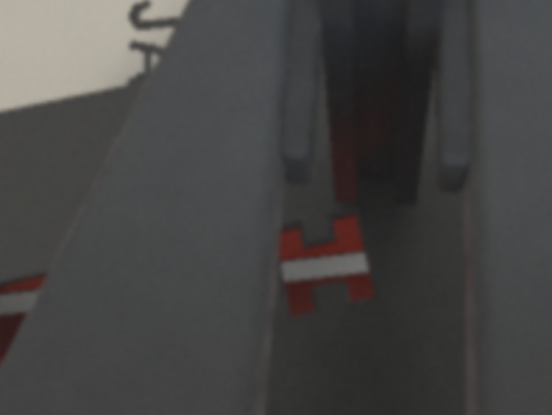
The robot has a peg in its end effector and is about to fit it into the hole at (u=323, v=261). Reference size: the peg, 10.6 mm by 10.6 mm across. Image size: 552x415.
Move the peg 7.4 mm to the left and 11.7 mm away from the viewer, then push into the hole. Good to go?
No. That move goes the wrong way. Turn the peg 16° anticlockwise, as seen from its tail end. Shift the peg 7.4 mm to the left and 11.7 mm toward the viewer. Then push it straight in.
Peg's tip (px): (376, 164)
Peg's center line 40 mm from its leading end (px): (380, 16)
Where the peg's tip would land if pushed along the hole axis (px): (376, 172)
